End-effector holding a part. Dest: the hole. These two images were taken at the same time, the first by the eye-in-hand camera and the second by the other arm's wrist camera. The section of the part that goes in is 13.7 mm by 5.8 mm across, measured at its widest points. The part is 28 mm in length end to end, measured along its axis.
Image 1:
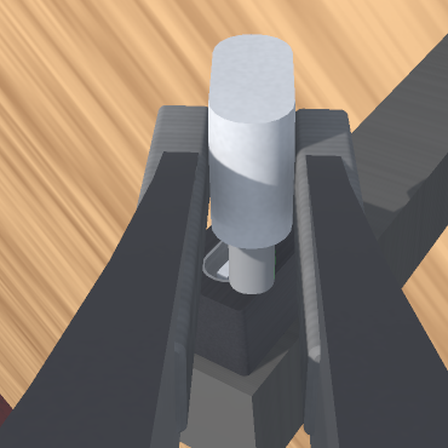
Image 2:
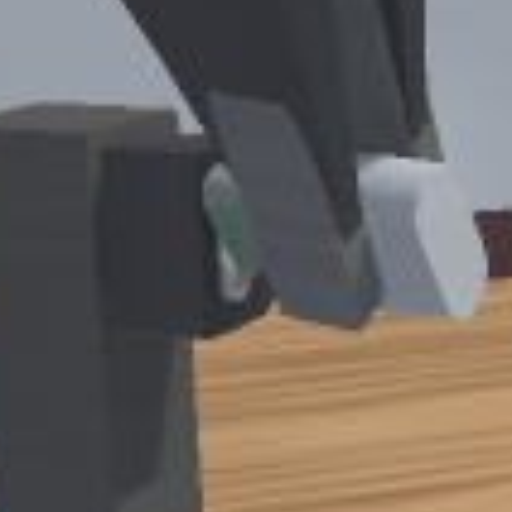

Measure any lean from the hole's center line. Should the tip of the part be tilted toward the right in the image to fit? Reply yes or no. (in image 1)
yes
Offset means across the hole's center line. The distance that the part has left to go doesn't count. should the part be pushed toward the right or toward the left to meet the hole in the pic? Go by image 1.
toward the left
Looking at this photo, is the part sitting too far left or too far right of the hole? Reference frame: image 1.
It's sitting too far right.
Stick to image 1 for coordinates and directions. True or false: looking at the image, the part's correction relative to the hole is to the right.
False
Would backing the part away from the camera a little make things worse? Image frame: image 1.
No
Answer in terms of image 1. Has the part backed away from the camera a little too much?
No
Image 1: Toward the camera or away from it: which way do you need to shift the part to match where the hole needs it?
Away
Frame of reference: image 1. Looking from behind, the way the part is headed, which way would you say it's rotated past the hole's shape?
Counterclockwise.
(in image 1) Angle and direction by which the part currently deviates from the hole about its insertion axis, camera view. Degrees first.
33° counterclockwise
